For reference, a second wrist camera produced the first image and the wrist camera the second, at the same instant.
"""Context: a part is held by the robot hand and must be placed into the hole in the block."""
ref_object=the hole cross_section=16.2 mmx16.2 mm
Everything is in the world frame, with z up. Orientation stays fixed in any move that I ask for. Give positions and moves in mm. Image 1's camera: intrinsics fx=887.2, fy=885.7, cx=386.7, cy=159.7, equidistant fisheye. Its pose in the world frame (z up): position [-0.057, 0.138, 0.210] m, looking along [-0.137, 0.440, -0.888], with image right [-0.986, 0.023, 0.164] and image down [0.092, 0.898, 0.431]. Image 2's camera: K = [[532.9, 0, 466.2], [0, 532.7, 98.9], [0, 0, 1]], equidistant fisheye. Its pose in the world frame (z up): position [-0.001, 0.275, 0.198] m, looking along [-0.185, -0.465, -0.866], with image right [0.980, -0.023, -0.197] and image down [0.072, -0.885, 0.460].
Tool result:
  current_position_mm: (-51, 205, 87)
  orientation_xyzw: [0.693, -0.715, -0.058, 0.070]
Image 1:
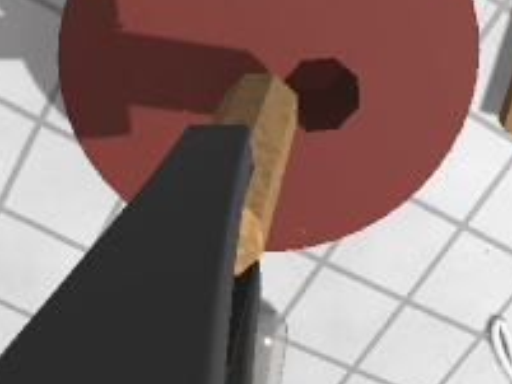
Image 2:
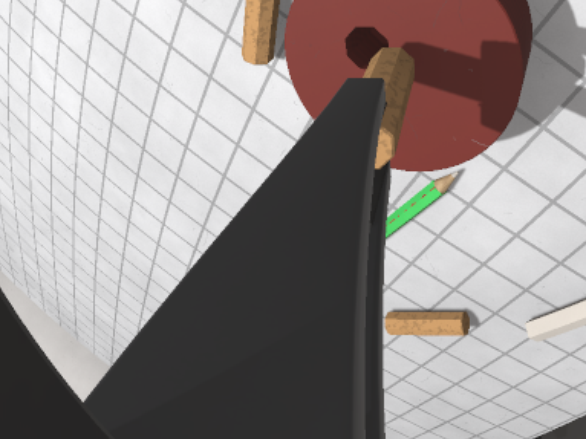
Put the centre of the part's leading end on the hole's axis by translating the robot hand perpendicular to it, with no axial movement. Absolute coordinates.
(-63, 207, 87)
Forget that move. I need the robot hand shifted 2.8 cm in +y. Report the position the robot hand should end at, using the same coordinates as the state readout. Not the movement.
(-51, 233, 87)
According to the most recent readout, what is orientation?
[0.693, -0.715, -0.058, 0.070]
